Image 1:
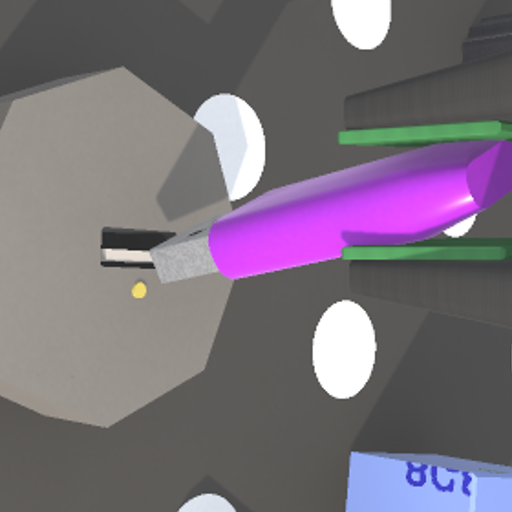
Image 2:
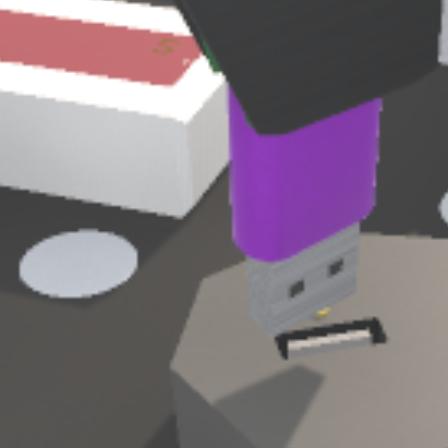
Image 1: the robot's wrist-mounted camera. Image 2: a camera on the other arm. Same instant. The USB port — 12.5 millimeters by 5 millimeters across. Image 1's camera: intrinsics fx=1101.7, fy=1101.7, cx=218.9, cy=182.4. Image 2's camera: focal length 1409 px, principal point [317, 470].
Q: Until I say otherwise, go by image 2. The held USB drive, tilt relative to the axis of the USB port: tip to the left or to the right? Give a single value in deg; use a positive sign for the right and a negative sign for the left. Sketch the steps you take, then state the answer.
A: Tip at [302, 304]
20 mm back along its center line: [305, 161]
If it were straight, that would be at [297, 143]
The difference has a component of 7.6 px to the right
At about 9.89 px/mm, that's 7.6 / 9.89 = 0.8 mm
Its back end leans asin(0.8 / 20) = 2° that way, so its tip points to the left
So: -2
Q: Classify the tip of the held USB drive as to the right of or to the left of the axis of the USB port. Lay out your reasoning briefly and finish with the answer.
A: Tip at [302, 304], USB port at [330, 338]
Gap along the axis ≈ 5.3 mm
Pushed straight in, it lands at [304, 342]
Its miss has a component of 26.8 px to the left
Scale that way ≈ 8.76 px/mm
Offset = 26.8 / 8.76 = 3.1 mm
So: Left
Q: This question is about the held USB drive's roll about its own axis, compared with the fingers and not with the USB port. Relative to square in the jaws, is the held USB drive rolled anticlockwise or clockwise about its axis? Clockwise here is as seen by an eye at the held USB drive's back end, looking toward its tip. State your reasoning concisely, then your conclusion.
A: Across its tip, its midline runs from [259, 327] to [344, 281]
Square in the fingers, that would run from [251, 316] to [353, 292]
So it's rolled about 19° anticlockwise
So: Anticlockwise
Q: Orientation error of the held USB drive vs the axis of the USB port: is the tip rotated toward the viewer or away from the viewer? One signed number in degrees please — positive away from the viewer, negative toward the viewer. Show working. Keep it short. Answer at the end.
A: If it were straight, the held USB drive would be seen about 55° from end-on
It's seen about 45° from end-on
Its back end leans 55 - 45 = 10° toward the viewer, so its tip points away from the viewer
So: 10
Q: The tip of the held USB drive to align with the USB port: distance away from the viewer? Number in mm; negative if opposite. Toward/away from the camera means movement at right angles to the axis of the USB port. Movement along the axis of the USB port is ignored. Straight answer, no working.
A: 0.7
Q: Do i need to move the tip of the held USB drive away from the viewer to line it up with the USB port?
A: Yes
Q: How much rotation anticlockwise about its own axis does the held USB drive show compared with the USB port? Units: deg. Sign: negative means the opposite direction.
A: 25
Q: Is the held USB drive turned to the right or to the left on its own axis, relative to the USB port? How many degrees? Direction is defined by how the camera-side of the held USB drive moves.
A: 25° right
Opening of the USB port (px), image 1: [139, 248]
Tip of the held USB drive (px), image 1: [185, 249]
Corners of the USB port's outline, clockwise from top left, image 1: [101, 226], [177, 232], [175, 269], [100, 266]
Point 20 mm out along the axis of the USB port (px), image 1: [250, 249]
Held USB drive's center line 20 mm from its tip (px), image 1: [302, 221]
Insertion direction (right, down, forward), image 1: [-0.69, 0.04, 0.72]
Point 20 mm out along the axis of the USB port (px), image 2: [327, 184]
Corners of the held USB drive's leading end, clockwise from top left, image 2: [247, 316], [332, 270], [357, 292], [272, 339]
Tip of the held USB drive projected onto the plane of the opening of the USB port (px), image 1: [158, 249]
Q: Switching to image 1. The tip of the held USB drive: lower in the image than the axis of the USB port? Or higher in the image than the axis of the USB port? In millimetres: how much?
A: 0.1 mm lower
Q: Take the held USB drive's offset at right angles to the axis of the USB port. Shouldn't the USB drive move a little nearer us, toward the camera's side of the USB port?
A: Yes
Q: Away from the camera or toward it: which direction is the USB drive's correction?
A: Toward the camera.
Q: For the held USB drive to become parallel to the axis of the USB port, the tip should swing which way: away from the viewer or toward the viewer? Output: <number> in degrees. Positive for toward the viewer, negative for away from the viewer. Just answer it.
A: 0
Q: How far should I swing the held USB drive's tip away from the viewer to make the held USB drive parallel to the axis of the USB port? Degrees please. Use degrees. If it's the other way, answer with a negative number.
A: 0
